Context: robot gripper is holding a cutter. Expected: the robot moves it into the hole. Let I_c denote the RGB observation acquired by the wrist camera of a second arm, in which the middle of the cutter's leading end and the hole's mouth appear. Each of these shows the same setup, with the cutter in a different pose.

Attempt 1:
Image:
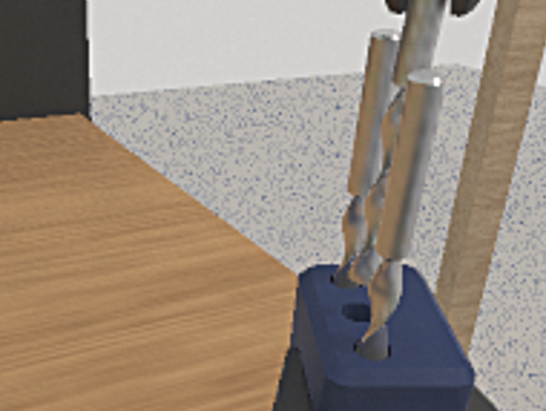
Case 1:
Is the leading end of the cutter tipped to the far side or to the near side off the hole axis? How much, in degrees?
3 deg to the near side
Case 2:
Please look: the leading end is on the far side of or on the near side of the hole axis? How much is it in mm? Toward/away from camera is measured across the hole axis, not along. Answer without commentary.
1 mm to the near side
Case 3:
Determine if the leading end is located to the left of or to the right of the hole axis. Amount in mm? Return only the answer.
0 mm
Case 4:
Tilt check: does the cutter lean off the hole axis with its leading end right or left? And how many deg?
2 deg left
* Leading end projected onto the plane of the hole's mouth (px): [356, 316]
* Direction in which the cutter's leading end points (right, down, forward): [-0.05, 0.84, 0.54]

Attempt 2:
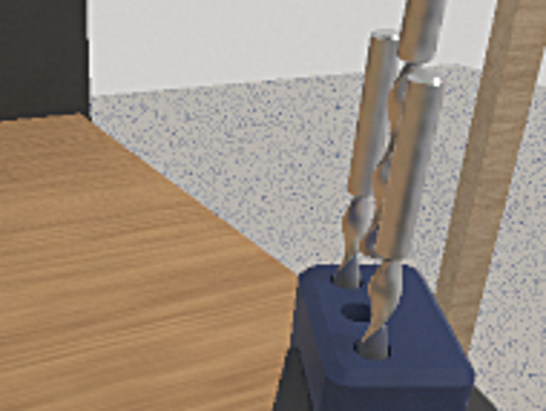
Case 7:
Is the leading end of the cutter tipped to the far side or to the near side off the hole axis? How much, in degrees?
6 deg to the far side
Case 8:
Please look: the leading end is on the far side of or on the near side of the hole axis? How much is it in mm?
2 mm to the near side
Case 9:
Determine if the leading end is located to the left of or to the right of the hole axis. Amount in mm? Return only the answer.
1 mm right
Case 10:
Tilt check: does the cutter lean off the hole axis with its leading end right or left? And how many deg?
1 deg left
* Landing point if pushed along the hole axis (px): [361, 317]
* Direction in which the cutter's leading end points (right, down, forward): [0.02, 0.75, 0.66]

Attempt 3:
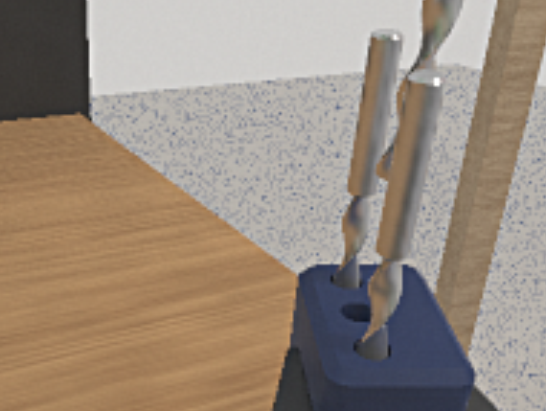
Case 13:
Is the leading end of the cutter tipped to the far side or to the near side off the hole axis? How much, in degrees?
6 deg to the far side
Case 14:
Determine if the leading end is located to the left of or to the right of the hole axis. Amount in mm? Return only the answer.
1 mm right
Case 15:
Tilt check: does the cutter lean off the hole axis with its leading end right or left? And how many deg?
5 deg left
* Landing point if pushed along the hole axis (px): [364, 312]
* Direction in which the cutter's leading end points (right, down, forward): [-0.05, 0.74, 0.67]

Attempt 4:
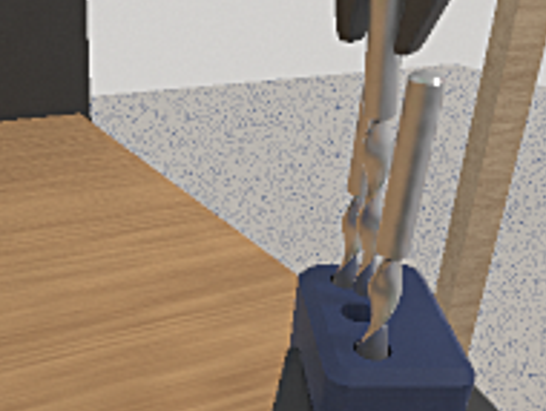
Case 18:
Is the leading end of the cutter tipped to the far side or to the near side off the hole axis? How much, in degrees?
4 deg to the far side
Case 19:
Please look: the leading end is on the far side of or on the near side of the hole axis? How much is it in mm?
3 mm to the far side
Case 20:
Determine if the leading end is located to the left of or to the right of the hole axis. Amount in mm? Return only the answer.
1 mm right
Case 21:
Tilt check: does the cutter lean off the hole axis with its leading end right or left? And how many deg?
5 deg right
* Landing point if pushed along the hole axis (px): [364, 305]
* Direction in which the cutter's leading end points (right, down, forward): [0.11, 0.79, 0.60]

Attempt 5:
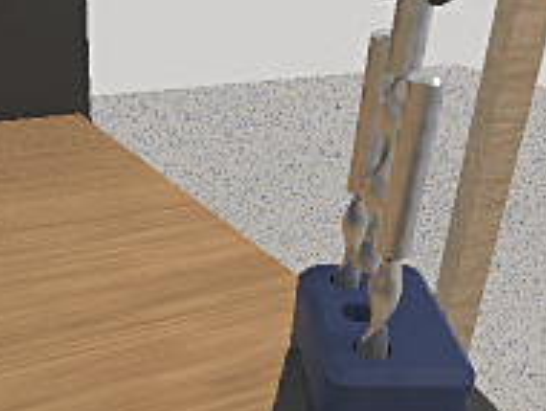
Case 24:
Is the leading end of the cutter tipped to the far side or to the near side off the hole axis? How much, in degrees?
0 deg
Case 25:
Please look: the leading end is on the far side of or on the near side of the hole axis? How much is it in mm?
0 mm
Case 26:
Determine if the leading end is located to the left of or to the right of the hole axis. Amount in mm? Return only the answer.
0 mm
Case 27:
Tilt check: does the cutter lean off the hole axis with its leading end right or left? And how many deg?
0 deg
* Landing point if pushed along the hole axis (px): [358, 312]
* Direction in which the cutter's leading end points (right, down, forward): [0.00, 0.82, 0.57]

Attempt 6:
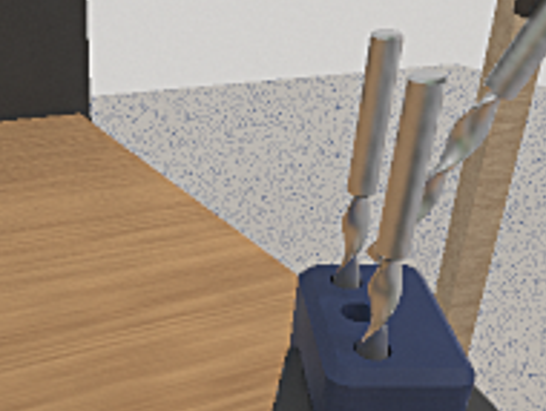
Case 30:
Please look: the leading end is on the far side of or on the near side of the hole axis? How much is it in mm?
6 mm to the far side
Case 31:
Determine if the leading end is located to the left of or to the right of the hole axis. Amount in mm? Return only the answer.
2 mm right
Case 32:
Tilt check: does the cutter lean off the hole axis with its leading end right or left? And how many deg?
22 deg left
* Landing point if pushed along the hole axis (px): [369, 298]
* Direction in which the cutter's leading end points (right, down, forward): [-0.36, 0.70, 0.62]

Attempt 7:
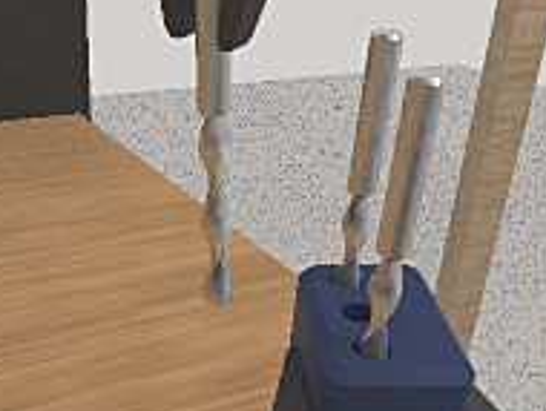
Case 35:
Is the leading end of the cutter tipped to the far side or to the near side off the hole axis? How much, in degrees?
2 deg to the near side
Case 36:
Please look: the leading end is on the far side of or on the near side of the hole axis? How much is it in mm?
7 mm to the near side
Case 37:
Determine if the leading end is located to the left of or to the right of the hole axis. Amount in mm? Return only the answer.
29 mm left
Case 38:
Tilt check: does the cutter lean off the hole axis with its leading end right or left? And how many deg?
3 deg right
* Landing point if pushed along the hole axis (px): [215, 316]
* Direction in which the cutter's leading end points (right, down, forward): [0.05, 0.84, 0.54]

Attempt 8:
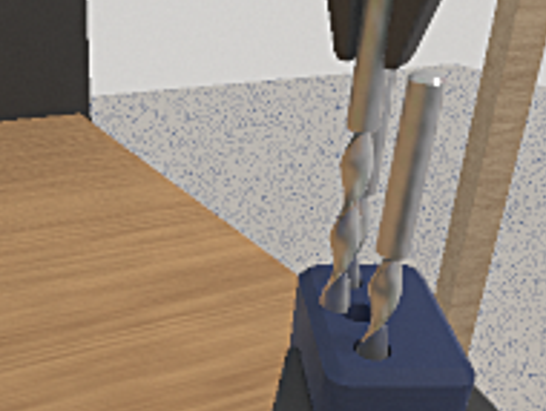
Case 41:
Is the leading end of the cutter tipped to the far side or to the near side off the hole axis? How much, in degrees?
0 deg
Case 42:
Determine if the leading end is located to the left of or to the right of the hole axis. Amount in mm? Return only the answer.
5 mm left
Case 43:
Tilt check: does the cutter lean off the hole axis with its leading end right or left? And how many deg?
0 deg
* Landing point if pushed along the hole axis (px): [333, 308]
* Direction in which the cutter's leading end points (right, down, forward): [0.00, 0.82, 0.57]
